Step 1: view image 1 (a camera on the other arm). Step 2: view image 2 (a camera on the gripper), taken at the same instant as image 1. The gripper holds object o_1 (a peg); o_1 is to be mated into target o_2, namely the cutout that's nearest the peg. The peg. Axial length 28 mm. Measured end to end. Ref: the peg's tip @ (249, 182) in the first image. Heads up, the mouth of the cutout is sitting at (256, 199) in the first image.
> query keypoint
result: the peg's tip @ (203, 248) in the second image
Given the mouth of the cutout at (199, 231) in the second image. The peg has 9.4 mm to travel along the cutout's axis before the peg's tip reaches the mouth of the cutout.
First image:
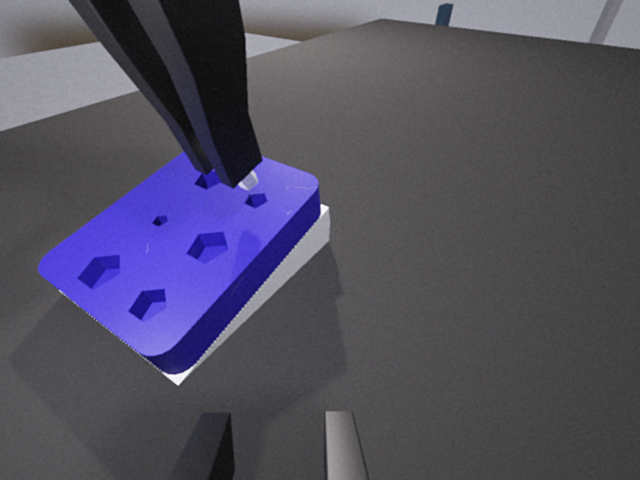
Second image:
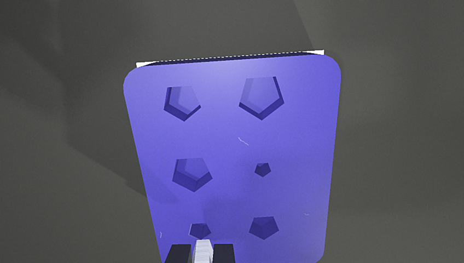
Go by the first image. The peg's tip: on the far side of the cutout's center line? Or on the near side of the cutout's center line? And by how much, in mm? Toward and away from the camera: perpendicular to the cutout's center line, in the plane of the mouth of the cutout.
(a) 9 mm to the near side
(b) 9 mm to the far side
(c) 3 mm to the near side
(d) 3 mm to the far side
d
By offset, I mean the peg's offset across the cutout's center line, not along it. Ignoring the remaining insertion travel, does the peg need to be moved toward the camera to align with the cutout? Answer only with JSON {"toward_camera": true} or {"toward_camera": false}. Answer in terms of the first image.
{"toward_camera": true}
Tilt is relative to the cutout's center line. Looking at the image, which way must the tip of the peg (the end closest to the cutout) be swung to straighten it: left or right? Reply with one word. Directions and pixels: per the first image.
left
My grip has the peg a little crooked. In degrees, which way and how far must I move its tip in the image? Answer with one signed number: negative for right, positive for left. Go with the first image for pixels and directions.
17.3°
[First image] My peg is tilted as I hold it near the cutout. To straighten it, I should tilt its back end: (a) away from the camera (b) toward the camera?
a
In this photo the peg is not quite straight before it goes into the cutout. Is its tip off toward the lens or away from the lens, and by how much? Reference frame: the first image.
Away from the lens, 7.2°
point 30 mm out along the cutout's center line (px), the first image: (240, 149)
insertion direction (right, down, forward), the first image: [0.09, 0.64, 0.76]
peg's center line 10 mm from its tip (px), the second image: (202, 260)
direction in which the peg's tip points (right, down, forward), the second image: [-0.09, -0.04, 1.00]
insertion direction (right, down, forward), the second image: [-0.02, -0.35, 0.94]
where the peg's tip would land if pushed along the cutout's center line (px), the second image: (204, 233)
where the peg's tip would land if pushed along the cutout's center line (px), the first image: (254, 196)
